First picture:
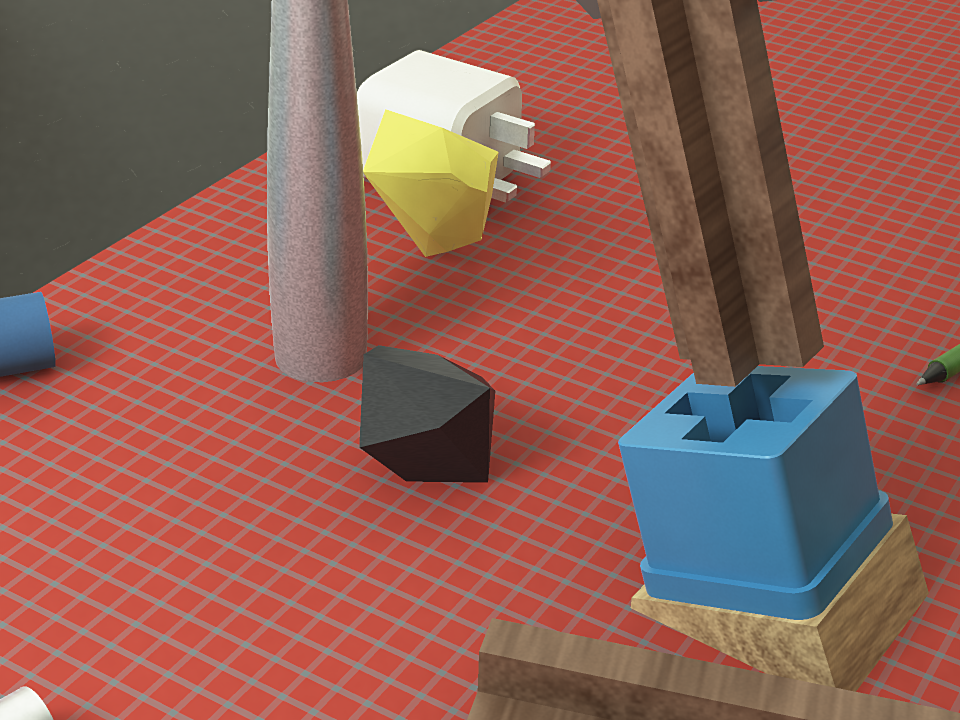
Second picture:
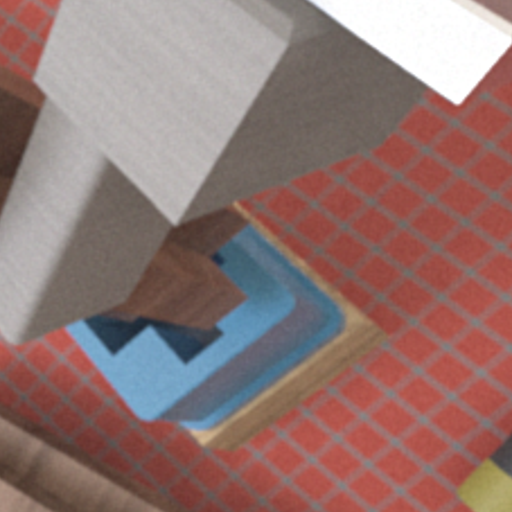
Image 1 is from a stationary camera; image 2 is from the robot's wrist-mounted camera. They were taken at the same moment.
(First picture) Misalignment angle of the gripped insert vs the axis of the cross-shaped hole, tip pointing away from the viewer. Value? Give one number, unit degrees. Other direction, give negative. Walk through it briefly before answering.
Tip at (750, 352)
50 mm back along its center line: (708, 152)
If it were straight, that would be at (708, 151)
The difference has a component of 1.1 px toward the viewer
At about 1.25 px/mm, that's 1.1 / 1.25 = 0.9 mm
Its tail end leans asin(0.9 / 50) = 1° that way, so its tip points away from the viewer
Final answer: 1

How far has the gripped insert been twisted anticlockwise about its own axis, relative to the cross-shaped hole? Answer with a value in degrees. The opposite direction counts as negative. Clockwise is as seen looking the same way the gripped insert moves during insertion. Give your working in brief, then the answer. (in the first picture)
Across its tip, its midline runs from (691, 349) to (813, 356)
Matched to the cross-shaped hole, that would run from (690, 349) to (814, 356)
So it's rolled about 1° clockwise
Final answer: -1

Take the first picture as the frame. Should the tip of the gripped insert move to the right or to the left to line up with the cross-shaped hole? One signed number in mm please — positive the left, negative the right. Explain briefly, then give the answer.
Tip at (750, 352), cross-shaped hole at (737, 406)
Gap along the axis ≈ 8.8 mm
Pushed straight in, it lands at (757, 386)
Its miss has a component of 24.3 px to the right
Scale that way ≈ 4.32 px/mm
Offset = 24.3 / 4.32 = 5.6 mm
Final answer: 5.6

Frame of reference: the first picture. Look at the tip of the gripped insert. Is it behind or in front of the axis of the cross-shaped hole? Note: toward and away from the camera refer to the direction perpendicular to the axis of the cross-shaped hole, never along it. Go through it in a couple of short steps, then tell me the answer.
The first picture: tip at (750, 352), cross-shaped hole at (737, 406)
The second picture: tip at (172, 255), cross-shaped hole at (151, 292)
Let g be the gap along the axis, d the offset away from the first picture's camera, and s the offset to the right in the first picture
s ≈ 5.6 mm
In the first picture it looks 11.7 mm out along the axis: 0.91 g + 0.42 d = 11.7
In the second picture it looks -9.1 mm across the axis (down is positive): -1.0 d - 0.05 s = -9.1
Solving: g = 8.8 mm, d = 8.8 mm
Final answer: behind
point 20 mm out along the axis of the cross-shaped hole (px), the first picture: (720, 328)
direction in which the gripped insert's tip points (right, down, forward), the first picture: [0.25, 0.89, 0.37]
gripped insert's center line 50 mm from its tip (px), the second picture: (75, 220)
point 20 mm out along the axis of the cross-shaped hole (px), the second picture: (117, 281)
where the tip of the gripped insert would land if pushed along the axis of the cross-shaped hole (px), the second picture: (185, 261)

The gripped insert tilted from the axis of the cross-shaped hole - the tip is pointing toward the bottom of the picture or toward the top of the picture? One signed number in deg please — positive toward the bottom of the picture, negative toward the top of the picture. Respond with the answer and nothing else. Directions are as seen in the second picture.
-1

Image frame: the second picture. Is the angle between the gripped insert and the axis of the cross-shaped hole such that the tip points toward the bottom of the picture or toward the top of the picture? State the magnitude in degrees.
up, 1°
